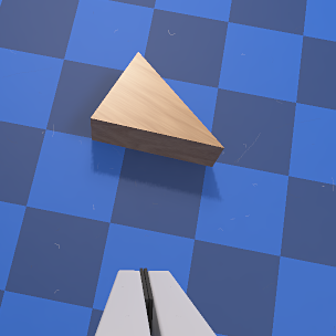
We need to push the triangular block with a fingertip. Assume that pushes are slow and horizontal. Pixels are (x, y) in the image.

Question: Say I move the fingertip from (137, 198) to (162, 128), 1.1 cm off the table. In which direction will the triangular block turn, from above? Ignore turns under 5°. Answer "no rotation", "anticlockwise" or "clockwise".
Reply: anticlockwise
